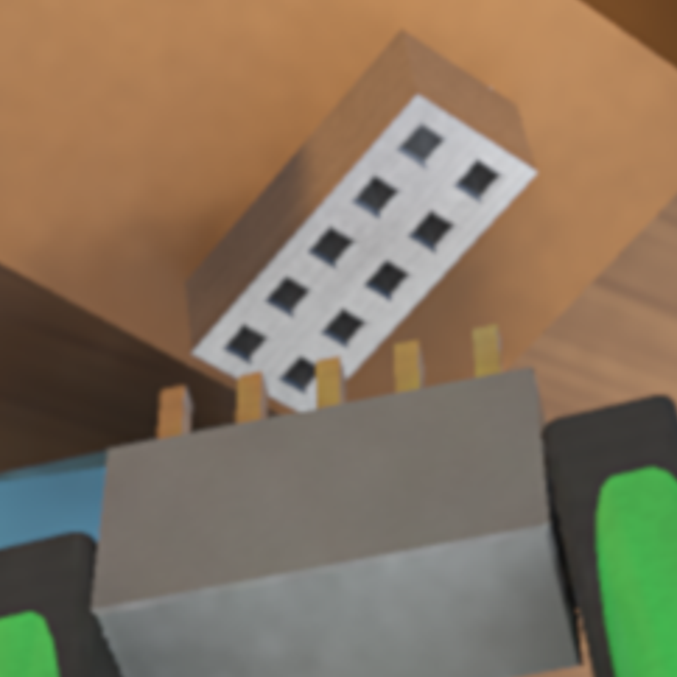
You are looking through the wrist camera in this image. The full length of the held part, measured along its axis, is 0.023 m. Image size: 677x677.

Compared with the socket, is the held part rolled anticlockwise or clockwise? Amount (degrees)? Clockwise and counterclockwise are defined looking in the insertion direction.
clockwise, 38°
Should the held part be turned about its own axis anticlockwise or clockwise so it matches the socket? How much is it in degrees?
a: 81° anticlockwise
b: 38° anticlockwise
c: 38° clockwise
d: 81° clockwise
b
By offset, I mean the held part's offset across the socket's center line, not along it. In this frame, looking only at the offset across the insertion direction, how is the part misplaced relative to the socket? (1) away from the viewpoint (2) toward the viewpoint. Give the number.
2
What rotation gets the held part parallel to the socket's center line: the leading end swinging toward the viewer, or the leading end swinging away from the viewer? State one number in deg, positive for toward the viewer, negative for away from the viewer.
2
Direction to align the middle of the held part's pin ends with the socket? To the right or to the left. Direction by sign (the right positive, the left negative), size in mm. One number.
3.0
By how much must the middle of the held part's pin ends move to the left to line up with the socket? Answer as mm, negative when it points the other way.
-3.0
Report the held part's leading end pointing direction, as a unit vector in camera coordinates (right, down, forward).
[-0.04, -0.67, 0.74]
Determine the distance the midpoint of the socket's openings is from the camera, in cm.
17.5 cm
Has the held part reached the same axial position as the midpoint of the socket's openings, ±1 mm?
no
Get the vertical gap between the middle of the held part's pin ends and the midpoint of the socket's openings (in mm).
19.1 mm
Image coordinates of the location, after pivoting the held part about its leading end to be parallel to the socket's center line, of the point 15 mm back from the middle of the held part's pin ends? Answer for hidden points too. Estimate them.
(366, 552)
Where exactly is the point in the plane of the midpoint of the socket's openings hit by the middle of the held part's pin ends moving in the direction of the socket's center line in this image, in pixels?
(311, 229)
